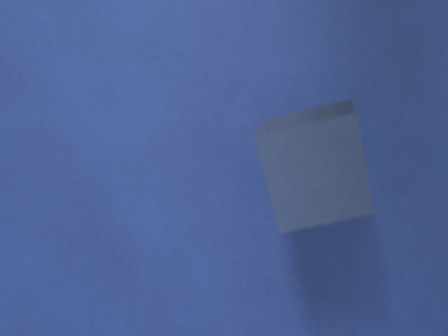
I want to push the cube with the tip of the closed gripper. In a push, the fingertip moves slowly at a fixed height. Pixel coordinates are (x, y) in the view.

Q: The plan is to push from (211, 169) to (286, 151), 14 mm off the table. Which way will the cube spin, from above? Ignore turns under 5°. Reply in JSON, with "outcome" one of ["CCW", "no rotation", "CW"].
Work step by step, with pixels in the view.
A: In the view, it goes mostly right.
The center of mass is at (316, 164).
The push's line passes above the center of mass.
Pushing right, above the center of mass, turns it clockwise.
Answer: {"outcome": "CW"}
